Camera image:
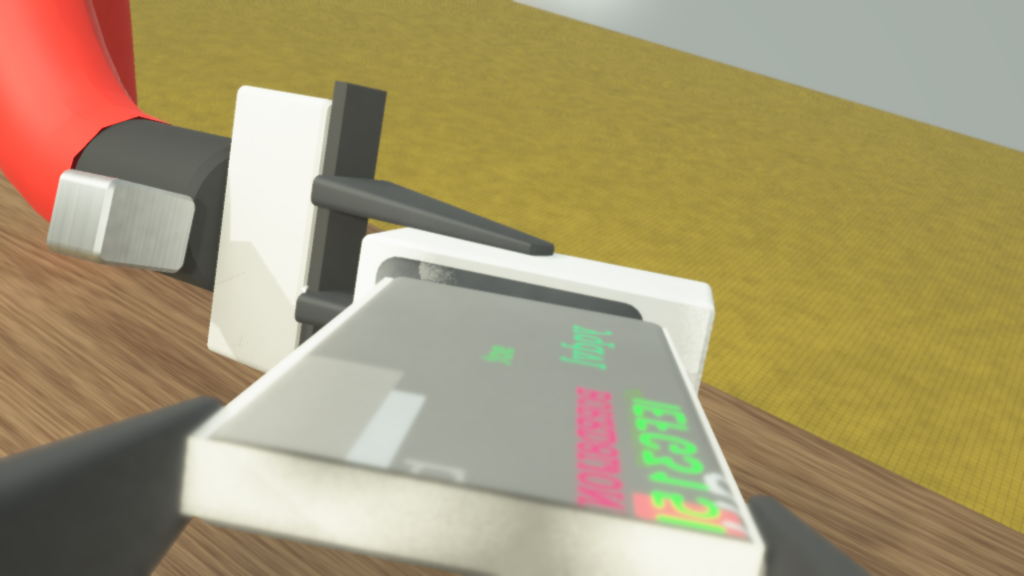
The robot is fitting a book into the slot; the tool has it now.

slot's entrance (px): (505, 305)
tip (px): (523, 322)
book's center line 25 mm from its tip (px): (517, 345)
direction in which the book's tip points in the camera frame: [0.07, -0.18, 0.98]
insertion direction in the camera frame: [0.20, -0.13, 0.97]
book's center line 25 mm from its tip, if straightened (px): (503, 339)
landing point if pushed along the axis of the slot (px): (534, 313)
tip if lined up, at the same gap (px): (492, 314)
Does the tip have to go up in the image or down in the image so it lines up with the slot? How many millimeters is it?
2 mm up
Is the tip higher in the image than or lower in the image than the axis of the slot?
lower
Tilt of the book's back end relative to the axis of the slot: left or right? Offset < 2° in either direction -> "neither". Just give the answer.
right
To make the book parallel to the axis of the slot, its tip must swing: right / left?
right
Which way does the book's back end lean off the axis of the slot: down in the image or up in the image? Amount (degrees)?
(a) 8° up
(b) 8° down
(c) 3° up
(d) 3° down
d
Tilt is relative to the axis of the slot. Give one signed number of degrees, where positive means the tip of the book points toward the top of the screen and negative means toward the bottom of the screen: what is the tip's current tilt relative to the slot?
3
